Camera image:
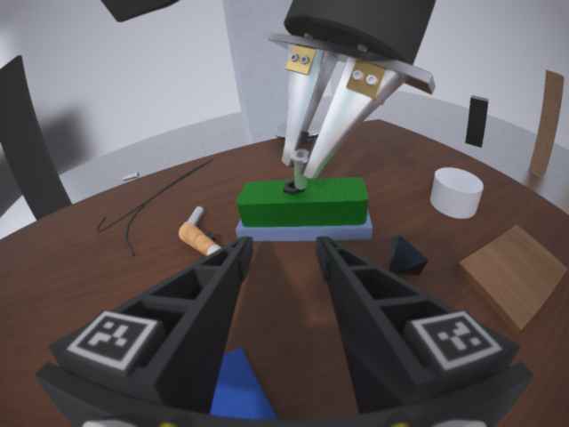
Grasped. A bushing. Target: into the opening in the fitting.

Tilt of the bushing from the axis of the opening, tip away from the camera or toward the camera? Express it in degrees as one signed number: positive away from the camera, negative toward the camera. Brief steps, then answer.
If it were straight, the bushing would be seen about 62° from end-on
It's seen about 44° from end-on
Its top leans 62 - 44 = 18° toward the camera, so its tip points away from the camera
So: 18
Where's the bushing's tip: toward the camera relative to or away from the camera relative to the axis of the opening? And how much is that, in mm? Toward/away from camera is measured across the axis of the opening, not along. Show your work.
Tip at (301, 184), opening at (293, 184)
Gap along the axis ≈ 2.0 mm
Pushed straight in, it lands at (301, 187)
Its miss has a component of 3.2 px toward the camera
Scale that way ≈ 0.7 px/mm
Offset = 3.2 / 0.7 = 4.6 mm
So: toward, 4.6 mm
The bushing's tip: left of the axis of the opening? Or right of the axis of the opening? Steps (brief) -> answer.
Tip at (301, 184), opening at (293, 184)
Gap along the axis ≈ 2.0 mm
Pushed straight in, it lands at (301, 187)
Its miss has a component of 7.0 px right
Scale that way ≈ 1.47 px/mm
Offset = 7.0 / 1.47 = 4.8 mm
So: right
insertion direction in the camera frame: [0.12, 0.82, 0.56]
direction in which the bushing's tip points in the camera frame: [0.06, 0.60, 0.80]
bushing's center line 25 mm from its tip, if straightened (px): (297, 149)
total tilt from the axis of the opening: 19°
